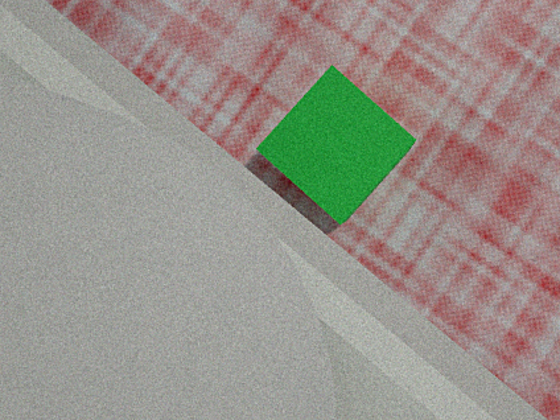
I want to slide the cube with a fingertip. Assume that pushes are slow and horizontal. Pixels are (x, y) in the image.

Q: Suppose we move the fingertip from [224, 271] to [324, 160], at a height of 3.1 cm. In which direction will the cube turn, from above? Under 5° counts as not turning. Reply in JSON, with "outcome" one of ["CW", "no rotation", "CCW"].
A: {"outcome": "no rotation"}
